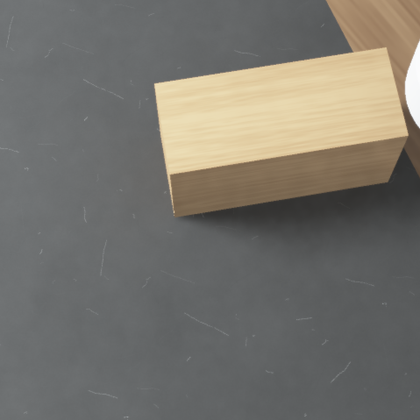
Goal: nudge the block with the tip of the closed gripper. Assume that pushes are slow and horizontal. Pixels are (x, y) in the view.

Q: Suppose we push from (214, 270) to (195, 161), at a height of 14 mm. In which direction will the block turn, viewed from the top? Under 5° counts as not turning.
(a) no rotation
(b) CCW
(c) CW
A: c
